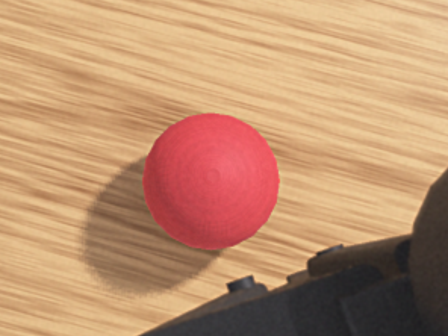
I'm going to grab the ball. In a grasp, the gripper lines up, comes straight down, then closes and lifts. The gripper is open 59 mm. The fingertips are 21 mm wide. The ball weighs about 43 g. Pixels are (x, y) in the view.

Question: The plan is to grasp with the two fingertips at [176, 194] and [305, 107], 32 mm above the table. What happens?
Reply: A finger hits the ball on the way in.
